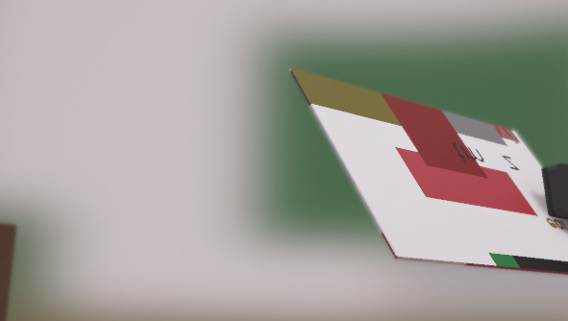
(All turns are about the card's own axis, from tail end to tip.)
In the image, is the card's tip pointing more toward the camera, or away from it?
Toward
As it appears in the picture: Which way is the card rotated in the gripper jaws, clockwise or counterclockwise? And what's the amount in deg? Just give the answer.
28° counterclockwise
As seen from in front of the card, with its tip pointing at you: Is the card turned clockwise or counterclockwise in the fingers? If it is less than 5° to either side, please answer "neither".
Counterclockwise
